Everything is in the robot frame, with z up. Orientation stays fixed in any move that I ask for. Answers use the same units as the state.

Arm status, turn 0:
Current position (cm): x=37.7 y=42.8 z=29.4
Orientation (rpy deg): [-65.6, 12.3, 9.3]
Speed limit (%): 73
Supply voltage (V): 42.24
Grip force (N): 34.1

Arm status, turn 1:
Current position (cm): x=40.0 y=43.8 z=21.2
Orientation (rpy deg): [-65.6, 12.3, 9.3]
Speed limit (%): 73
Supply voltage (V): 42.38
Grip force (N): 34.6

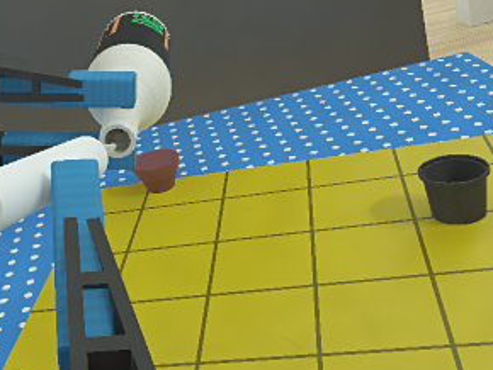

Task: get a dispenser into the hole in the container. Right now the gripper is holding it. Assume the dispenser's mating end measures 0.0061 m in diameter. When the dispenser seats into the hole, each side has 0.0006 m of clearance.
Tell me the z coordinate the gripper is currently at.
21.2 cm
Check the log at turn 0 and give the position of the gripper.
x=37.7 y=42.8 z=29.4
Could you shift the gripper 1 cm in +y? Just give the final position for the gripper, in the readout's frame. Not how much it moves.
x=40.0 y=44.8 z=21.2
